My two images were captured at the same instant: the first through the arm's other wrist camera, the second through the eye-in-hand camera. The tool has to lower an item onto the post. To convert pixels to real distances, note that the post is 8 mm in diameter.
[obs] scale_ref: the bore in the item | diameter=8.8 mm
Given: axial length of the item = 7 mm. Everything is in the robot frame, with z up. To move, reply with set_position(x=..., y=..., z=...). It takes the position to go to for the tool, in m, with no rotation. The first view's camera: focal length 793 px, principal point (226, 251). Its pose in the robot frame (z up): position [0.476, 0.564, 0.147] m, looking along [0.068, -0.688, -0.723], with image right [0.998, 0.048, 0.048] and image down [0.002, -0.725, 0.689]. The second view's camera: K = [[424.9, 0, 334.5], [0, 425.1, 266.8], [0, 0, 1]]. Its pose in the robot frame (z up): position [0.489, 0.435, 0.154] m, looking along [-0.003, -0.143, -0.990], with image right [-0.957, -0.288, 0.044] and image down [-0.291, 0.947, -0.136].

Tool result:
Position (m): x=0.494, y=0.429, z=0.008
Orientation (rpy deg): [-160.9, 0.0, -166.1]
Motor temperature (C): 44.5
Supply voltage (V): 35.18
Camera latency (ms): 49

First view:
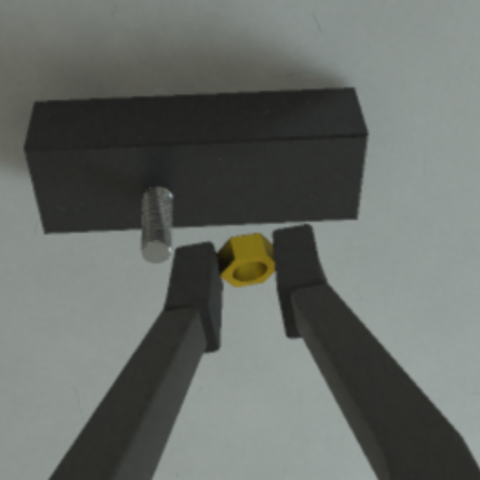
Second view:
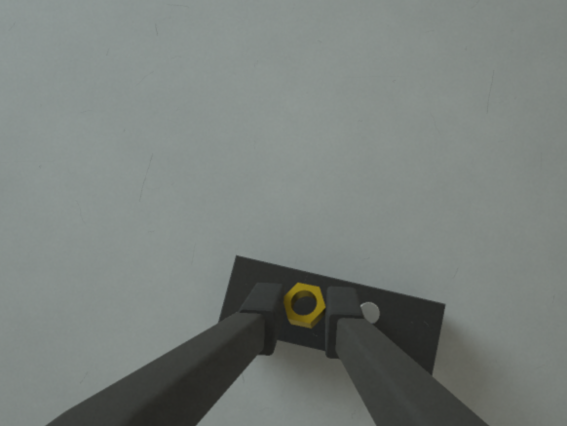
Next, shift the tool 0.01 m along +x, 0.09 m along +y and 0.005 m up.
set_position(x=0.504, y=0.519, z=0.013)

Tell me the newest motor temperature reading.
44.5 C
